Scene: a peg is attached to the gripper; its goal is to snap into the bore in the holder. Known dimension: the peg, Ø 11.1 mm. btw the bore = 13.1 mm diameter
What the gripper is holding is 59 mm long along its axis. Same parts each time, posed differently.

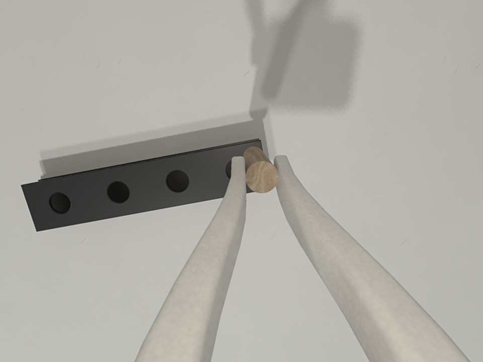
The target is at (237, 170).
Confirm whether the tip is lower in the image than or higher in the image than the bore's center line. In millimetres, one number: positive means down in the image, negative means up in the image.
-10
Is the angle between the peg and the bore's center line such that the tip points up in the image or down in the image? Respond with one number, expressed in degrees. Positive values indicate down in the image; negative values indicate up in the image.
0
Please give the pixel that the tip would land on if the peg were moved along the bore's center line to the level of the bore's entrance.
(252, 153)

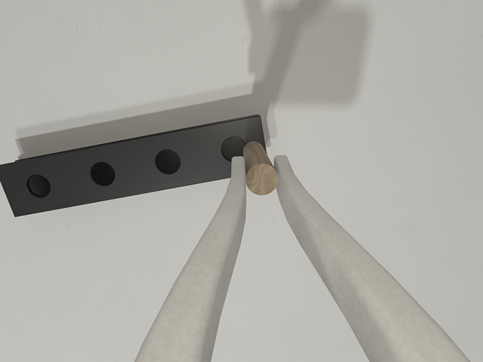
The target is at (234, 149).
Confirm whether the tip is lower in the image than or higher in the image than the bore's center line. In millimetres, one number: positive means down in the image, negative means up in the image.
+1
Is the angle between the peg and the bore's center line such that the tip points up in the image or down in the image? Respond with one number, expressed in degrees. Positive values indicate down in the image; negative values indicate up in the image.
0
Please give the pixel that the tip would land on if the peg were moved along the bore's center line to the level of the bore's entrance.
(253, 151)

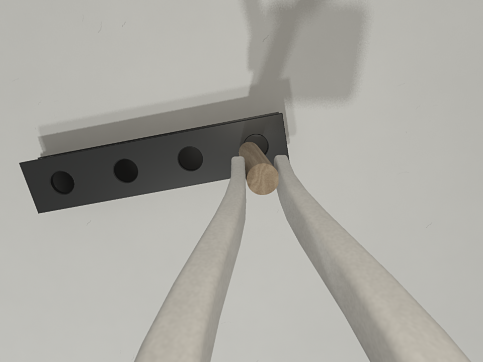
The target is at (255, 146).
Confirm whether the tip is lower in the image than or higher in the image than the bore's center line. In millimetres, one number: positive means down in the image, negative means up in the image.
+2
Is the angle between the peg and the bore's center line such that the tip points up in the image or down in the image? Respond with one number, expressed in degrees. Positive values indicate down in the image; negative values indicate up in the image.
0
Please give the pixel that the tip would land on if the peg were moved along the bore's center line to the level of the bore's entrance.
(248, 151)

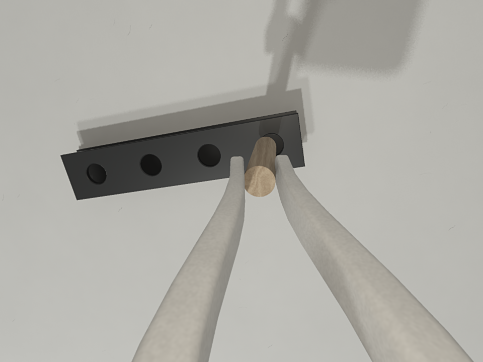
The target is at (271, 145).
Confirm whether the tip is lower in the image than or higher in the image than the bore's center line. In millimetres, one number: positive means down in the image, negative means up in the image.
-1
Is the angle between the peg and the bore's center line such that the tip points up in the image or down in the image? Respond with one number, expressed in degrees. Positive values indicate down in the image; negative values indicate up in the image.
0
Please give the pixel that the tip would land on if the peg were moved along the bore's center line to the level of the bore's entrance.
(266, 143)

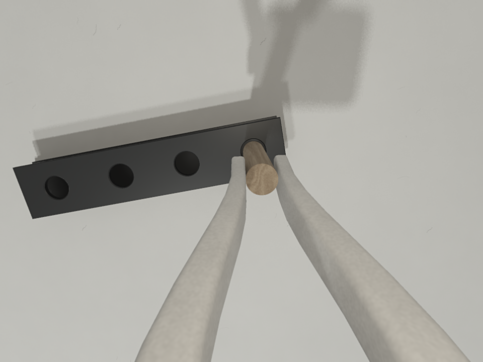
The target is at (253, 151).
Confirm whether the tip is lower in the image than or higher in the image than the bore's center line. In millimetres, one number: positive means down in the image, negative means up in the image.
0
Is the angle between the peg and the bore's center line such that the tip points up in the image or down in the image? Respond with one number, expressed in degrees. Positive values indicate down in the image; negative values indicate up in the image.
0
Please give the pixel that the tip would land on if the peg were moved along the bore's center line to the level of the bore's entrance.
(253, 151)

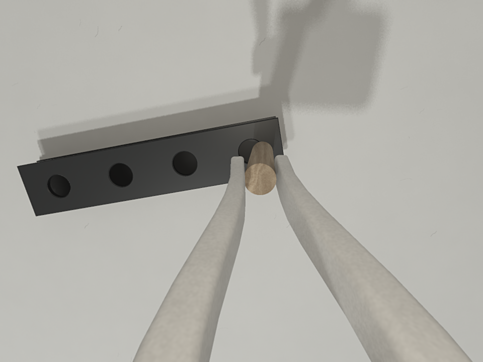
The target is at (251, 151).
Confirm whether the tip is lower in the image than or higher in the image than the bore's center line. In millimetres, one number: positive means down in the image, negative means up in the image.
0
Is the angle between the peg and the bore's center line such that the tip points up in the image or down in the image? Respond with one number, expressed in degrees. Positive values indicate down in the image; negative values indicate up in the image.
0
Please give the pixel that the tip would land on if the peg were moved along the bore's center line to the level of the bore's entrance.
(262, 151)
